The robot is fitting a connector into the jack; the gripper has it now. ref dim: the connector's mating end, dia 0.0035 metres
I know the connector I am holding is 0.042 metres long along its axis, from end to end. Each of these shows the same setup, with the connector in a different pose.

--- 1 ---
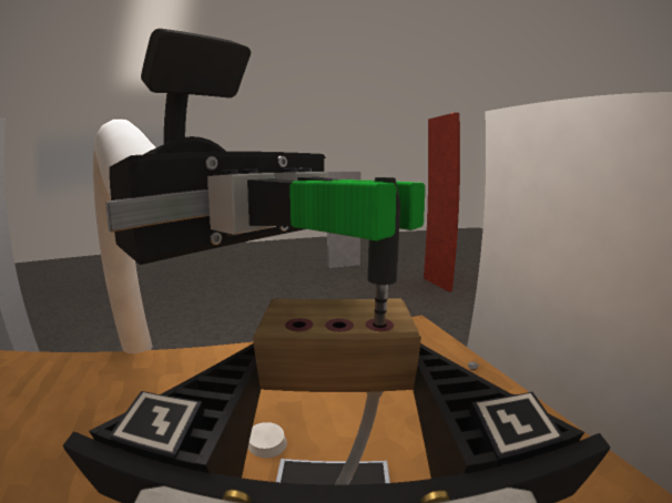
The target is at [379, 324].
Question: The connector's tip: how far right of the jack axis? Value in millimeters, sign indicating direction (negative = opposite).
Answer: 0.0

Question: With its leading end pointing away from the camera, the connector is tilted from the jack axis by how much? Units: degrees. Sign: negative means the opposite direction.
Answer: 0

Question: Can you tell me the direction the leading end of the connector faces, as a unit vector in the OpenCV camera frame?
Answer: [0.00, 0.97, 0.25]

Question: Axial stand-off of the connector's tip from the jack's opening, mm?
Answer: 0.2 mm

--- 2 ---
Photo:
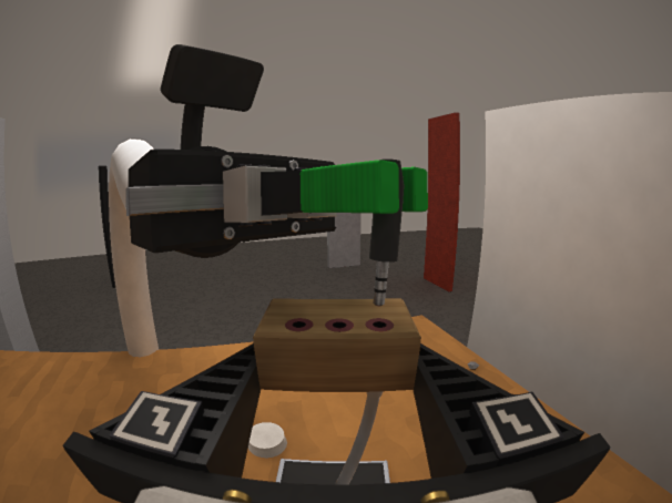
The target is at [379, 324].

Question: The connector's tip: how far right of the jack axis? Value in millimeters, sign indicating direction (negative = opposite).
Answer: -0.7

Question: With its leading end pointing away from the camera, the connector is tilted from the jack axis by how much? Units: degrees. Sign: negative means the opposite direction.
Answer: -5

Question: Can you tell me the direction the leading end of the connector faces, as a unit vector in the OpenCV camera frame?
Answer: [-0.06, 0.98, 0.18]

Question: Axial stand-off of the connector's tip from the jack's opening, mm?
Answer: 5.2 mm

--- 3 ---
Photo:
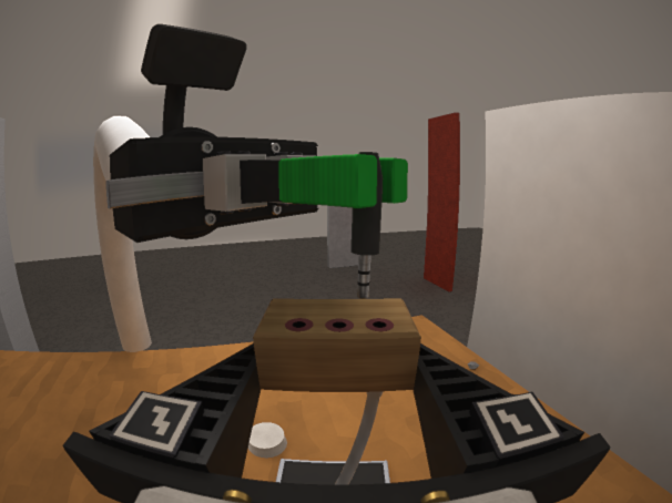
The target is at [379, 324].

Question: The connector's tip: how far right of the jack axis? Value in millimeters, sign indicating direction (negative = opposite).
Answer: -5.4

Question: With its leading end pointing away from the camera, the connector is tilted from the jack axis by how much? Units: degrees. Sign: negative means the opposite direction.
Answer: -2

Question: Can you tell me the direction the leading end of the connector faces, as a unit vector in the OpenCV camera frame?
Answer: [-0.02, 0.97, 0.22]

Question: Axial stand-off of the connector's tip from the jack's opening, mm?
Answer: 6.9 mm

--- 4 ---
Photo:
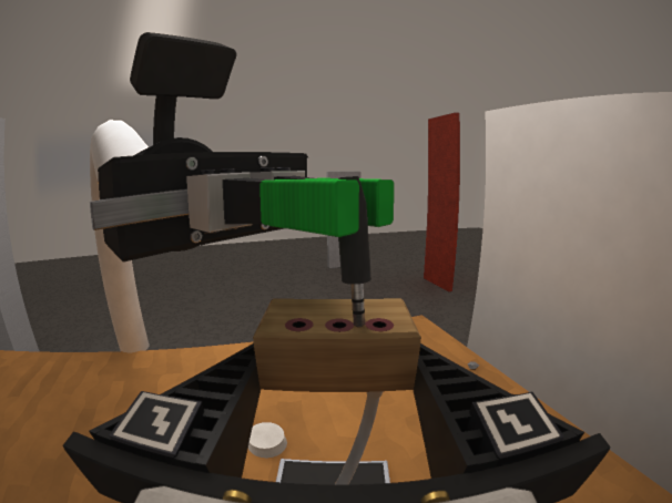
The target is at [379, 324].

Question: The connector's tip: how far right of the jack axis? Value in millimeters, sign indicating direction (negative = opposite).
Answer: -5.9

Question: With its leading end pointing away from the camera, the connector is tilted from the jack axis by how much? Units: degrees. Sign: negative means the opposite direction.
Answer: -3

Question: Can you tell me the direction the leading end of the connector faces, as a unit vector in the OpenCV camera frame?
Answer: [0.09, 0.98, 0.19]

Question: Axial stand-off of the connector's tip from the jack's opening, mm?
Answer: 0.3 mm

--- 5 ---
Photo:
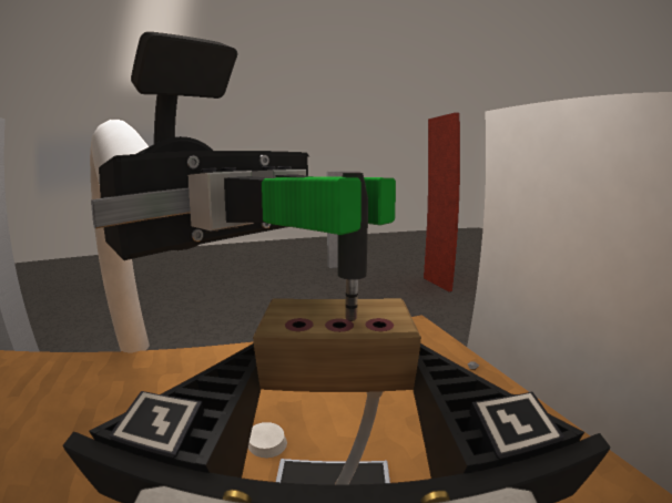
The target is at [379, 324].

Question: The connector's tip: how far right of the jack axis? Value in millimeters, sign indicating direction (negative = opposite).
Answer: -8.5

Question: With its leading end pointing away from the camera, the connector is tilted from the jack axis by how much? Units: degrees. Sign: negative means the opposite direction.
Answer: 0

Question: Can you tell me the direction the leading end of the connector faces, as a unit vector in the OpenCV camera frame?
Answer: [0.00, 0.97, 0.25]

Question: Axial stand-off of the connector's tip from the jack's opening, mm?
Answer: 1.2 mm

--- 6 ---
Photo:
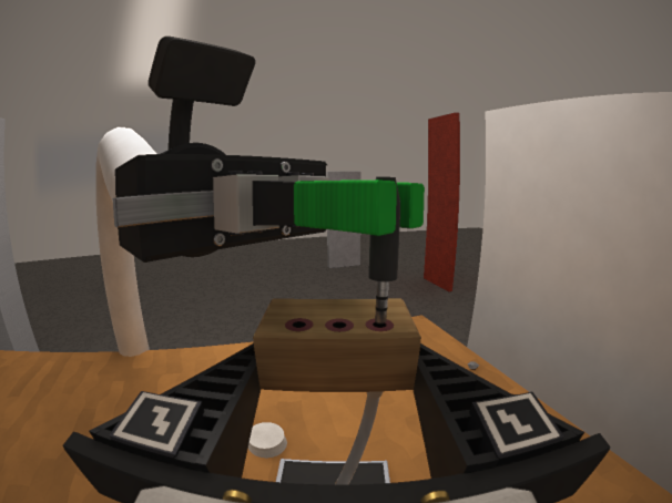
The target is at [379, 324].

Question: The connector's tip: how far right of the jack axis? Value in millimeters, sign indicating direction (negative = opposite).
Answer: +0.2

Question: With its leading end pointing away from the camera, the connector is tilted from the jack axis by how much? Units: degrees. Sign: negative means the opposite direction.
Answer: -3

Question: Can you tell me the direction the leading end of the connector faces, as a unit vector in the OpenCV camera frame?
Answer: [0.00, 0.98, 0.20]

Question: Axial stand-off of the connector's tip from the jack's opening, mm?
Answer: 0.2 mm

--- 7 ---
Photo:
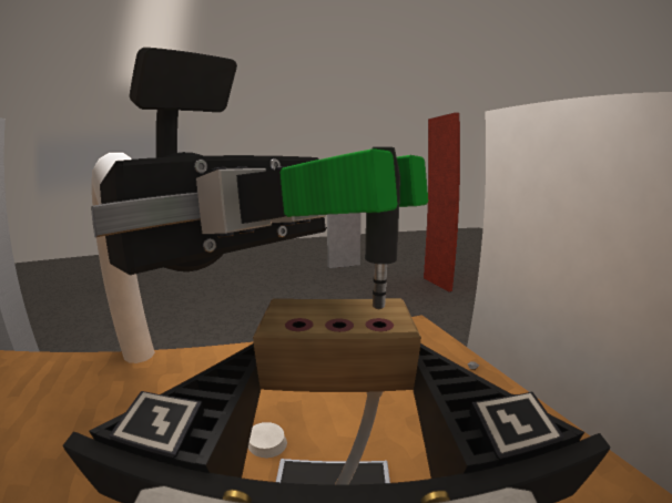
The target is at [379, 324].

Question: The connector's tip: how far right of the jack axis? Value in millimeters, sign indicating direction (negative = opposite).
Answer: -0.6

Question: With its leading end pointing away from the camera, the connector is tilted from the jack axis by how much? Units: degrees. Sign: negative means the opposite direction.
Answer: +3

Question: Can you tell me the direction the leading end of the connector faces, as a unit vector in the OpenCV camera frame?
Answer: [0.01, 0.95, 0.30]

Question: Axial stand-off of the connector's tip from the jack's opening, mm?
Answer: 7.7 mm

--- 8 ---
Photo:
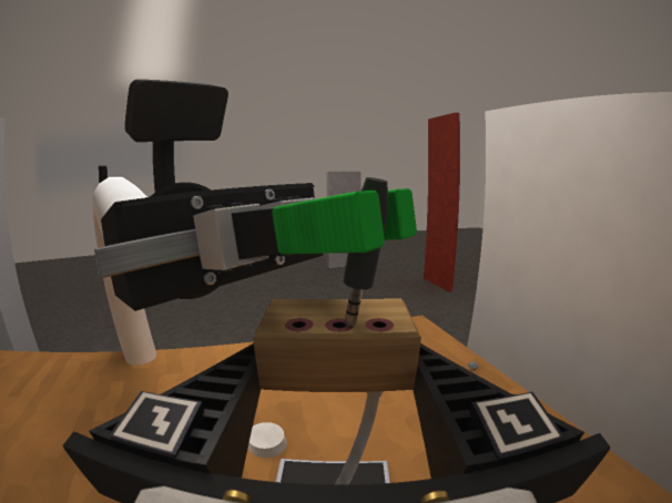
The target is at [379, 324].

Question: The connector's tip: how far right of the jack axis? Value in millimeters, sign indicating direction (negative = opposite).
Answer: -8.8

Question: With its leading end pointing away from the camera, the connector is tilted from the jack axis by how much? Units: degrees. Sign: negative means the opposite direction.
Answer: +6

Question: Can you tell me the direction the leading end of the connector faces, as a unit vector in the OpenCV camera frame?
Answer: [-0.14, 0.92, 0.36]

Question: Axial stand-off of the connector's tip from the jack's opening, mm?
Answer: 0.4 mm
